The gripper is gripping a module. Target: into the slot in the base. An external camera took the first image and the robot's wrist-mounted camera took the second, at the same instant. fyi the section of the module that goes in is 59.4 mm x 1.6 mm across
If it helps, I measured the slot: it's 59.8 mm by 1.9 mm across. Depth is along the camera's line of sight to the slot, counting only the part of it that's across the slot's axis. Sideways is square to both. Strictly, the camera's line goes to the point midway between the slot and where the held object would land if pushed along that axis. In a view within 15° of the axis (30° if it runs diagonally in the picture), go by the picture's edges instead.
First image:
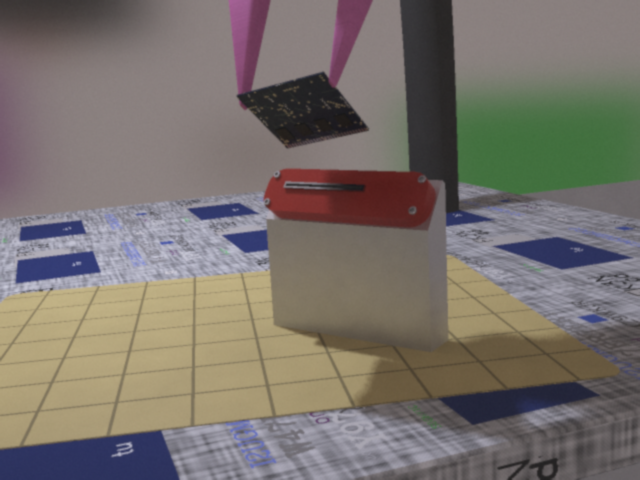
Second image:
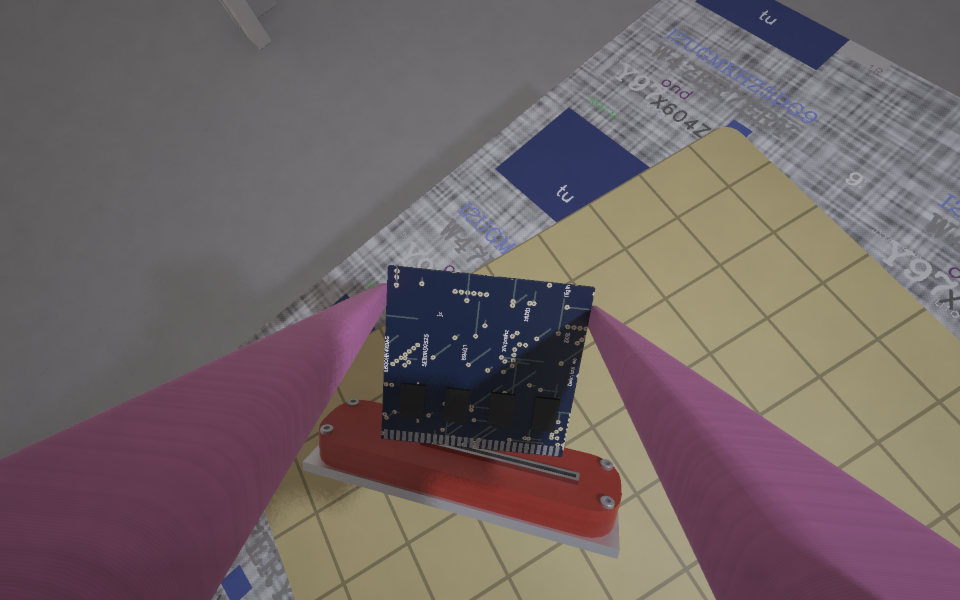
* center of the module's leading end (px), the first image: (327, 139)
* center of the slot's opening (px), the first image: (322, 186)
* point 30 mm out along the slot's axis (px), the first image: (299, 162)
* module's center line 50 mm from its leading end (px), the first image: (286, 93)
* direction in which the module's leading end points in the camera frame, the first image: [0.48, 0.44, 0.76]
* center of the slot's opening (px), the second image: (498, 456)
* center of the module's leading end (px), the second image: (471, 446)
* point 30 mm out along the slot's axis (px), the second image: (507, 388)
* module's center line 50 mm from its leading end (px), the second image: (488, 304)
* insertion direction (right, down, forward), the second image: [-0.10, 0.94, 0.33]
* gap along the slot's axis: 19.4 mm
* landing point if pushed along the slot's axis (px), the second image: (466, 493)
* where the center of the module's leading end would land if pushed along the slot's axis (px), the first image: (341, 155)

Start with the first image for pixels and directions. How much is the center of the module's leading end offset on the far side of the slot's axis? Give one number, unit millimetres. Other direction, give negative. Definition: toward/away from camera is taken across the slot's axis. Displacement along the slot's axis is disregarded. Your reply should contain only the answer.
8.8

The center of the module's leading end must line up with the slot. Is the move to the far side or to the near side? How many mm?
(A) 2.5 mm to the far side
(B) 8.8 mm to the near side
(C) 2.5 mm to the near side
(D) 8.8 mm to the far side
B

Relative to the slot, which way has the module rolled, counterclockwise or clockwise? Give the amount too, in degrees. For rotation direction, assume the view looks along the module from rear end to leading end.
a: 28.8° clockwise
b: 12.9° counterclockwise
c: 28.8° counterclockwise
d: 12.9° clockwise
b

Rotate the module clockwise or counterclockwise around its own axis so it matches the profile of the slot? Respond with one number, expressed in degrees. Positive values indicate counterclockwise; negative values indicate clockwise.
-12.9

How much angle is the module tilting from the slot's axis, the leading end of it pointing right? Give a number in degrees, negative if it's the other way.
0.0

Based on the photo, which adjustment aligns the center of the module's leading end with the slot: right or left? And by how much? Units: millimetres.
left, 22.5 mm
